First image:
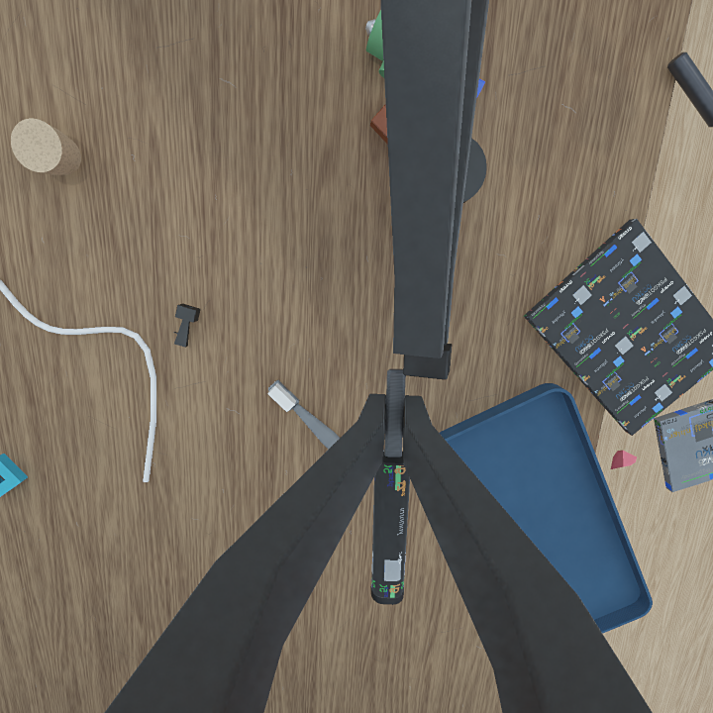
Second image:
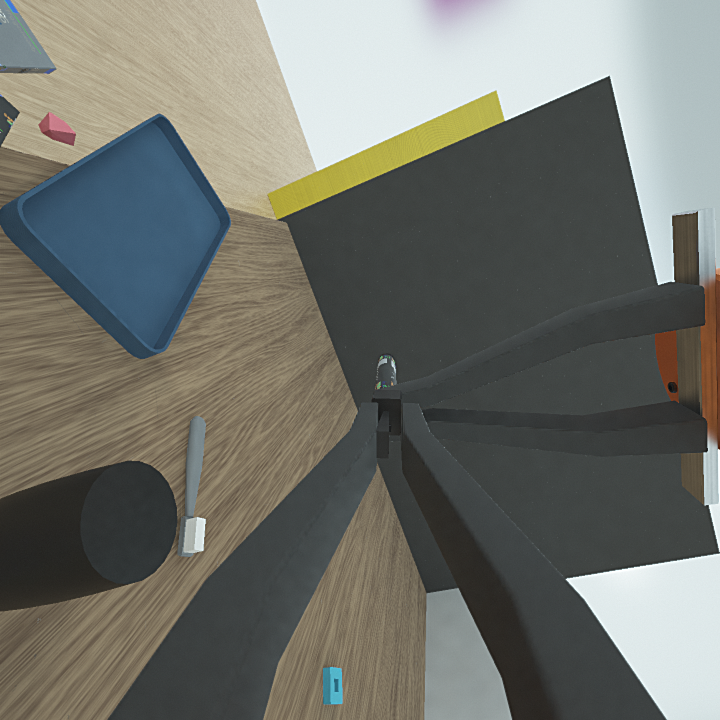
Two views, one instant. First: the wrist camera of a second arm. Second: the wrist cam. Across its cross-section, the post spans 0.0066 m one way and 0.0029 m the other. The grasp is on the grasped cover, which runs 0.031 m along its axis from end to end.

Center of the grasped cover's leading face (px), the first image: [426, 373]
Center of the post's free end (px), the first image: [396, 369]
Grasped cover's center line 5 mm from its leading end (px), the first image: [427, 358]
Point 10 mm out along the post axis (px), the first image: [397, 342]
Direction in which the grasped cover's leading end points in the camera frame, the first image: [-0.01, 0.96, 0.27]
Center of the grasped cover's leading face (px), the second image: [387, 407]
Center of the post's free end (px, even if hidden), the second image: [384, 432]
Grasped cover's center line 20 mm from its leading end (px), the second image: [384, 429]
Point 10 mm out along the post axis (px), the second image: [384, 443]
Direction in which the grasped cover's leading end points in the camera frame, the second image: [0.12, -0.27, 0.96]
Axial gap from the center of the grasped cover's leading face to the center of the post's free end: 0.5 mm
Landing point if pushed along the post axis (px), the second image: [387, 406]
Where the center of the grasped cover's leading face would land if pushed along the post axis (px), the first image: [426, 374]
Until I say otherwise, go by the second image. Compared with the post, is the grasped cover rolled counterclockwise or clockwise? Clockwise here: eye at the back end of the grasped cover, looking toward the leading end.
Clockwise
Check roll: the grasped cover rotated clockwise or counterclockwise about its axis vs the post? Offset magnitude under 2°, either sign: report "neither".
Clockwise
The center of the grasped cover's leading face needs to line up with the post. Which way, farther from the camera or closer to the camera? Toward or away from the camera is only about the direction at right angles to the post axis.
Farther
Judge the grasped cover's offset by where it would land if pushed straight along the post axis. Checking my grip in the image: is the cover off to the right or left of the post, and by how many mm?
Right, 1.0 mm
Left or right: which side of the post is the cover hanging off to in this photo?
right
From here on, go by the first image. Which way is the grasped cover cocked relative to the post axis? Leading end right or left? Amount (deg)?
0°
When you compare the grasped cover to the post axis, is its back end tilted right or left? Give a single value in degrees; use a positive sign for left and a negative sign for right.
0
